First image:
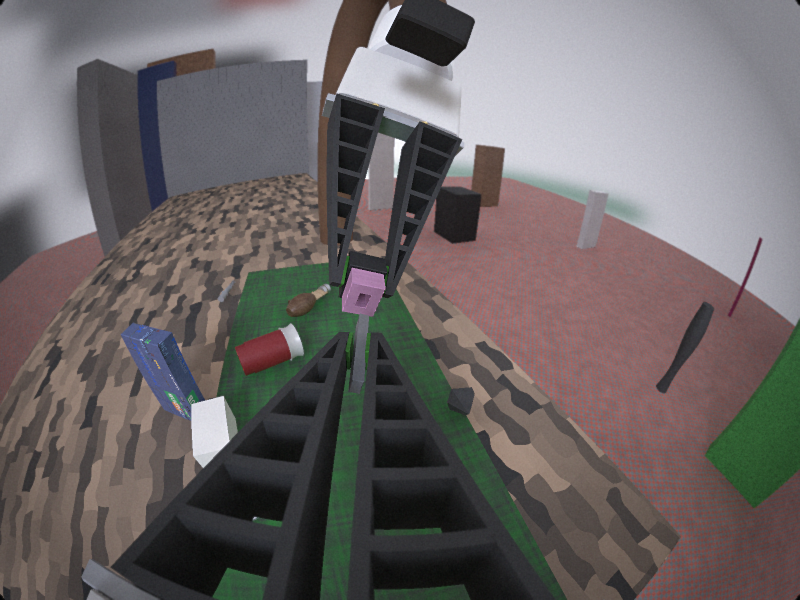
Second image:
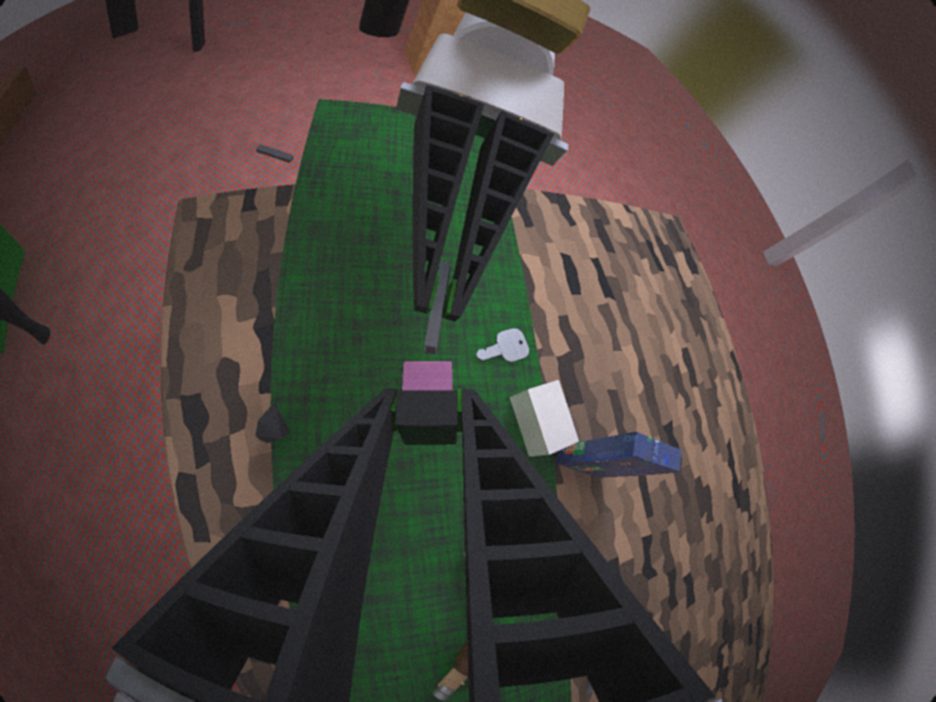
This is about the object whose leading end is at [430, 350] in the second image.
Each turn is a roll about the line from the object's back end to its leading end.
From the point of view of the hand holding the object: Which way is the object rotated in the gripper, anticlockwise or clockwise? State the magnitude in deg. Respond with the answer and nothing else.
clockwise, 15°
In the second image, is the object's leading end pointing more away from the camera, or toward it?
toward
